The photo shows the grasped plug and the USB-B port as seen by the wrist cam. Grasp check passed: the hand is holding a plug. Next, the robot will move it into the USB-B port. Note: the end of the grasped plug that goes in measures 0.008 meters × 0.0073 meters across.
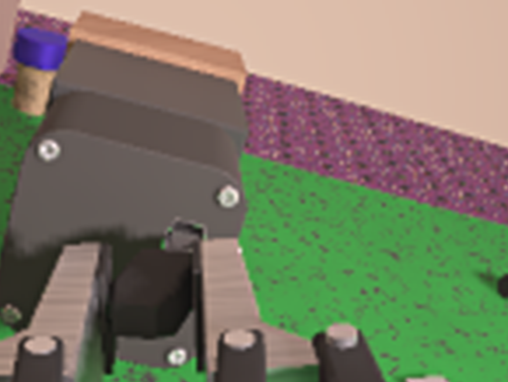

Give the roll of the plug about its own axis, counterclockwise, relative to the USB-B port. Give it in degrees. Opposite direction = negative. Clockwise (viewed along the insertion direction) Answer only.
18

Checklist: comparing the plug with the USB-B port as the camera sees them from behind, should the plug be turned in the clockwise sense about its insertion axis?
Yes

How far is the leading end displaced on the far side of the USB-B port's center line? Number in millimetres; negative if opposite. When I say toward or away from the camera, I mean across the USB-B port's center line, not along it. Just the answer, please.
0.2

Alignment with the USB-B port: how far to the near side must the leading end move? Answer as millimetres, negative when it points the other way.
0.2

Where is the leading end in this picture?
(186, 253)

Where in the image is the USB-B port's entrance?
(185, 239)

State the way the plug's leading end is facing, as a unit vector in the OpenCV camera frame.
[0.30, -0.17, 0.94]

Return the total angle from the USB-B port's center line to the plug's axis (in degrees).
16°
